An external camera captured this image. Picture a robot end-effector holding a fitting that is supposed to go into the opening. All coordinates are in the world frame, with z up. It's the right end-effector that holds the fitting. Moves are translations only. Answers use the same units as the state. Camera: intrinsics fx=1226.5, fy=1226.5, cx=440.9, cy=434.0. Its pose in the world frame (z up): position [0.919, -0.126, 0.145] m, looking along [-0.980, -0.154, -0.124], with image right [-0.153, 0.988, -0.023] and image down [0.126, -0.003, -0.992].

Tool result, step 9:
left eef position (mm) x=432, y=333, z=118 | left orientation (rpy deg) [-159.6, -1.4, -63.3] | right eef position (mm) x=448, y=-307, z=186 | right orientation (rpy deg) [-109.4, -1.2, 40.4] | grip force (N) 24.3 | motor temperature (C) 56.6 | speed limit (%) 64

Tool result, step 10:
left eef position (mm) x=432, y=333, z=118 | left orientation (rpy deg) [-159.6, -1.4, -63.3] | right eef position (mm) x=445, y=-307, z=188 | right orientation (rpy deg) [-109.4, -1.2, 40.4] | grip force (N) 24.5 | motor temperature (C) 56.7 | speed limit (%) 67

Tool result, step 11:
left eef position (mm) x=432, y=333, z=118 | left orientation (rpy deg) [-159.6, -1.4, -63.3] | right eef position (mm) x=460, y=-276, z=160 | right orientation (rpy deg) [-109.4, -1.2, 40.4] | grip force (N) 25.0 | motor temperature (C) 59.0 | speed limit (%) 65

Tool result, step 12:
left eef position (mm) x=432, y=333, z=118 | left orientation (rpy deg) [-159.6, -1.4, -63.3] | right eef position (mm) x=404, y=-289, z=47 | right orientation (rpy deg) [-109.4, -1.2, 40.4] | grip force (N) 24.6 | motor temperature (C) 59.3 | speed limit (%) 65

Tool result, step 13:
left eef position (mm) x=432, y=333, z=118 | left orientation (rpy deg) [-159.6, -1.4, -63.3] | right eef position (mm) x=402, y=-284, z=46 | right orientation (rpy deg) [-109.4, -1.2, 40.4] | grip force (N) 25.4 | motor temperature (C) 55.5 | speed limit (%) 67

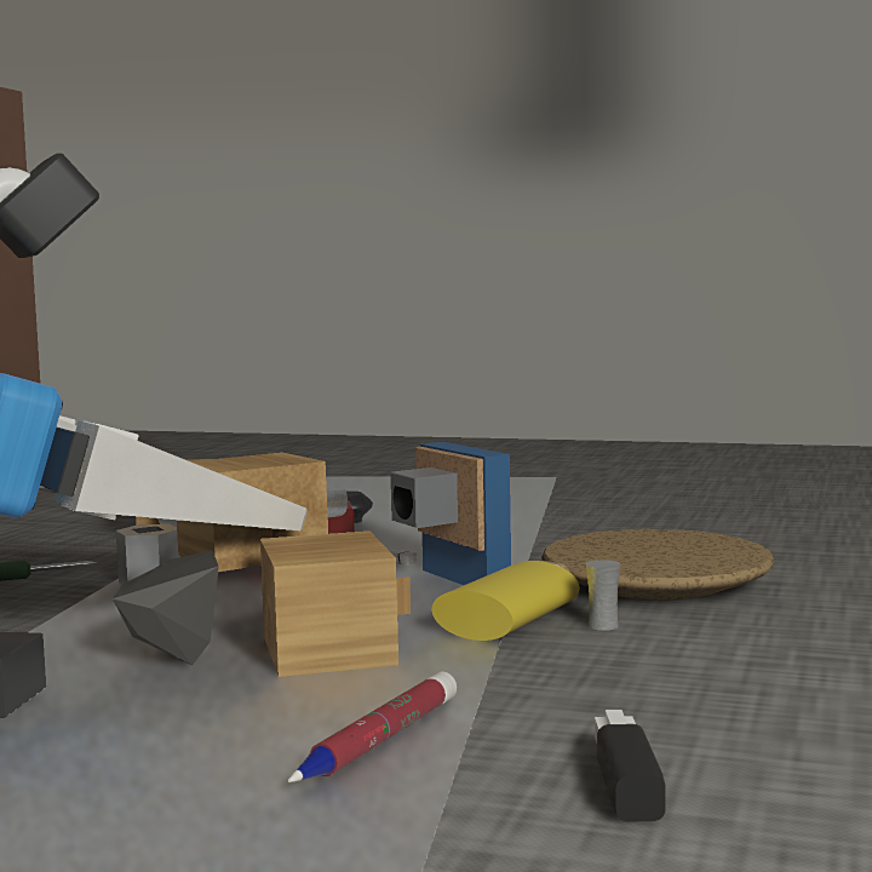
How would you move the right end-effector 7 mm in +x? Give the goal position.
x=409, y=-284, z=46
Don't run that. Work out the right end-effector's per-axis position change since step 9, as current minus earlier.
x=-46, y=23, z=-140
